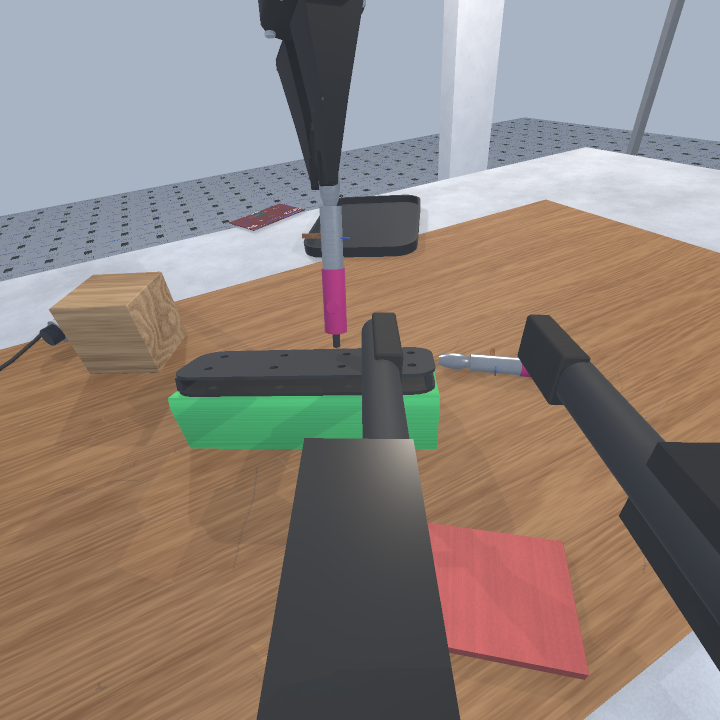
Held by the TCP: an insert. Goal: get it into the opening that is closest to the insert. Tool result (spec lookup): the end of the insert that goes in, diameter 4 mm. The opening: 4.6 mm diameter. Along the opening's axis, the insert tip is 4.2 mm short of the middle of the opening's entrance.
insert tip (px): (336, 346)
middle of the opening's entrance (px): (346, 354)
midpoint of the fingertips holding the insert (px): (324, 187)
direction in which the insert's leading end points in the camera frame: [0.02, 0.94, 0.34]
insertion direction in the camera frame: [0.05, 0.95, 0.32]
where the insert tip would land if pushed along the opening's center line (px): (337, 354)
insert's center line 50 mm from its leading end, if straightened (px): (329, 253)
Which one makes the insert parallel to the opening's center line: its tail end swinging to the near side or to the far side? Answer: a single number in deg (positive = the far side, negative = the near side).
1
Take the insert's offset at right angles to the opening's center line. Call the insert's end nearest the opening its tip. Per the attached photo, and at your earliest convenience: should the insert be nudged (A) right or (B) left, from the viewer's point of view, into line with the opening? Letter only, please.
A
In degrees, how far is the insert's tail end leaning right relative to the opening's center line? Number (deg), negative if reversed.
2
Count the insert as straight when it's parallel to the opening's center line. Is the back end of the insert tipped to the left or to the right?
right
